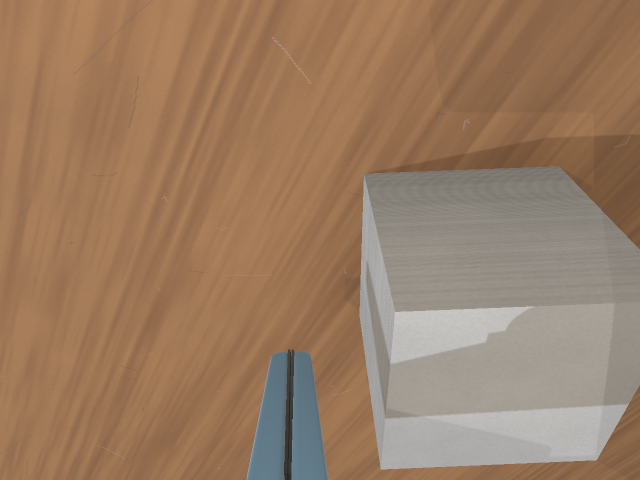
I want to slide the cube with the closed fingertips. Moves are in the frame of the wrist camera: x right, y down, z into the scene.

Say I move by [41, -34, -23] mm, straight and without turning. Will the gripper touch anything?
Yes

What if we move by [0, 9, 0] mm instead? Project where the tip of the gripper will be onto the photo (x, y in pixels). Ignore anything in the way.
[291, 397]
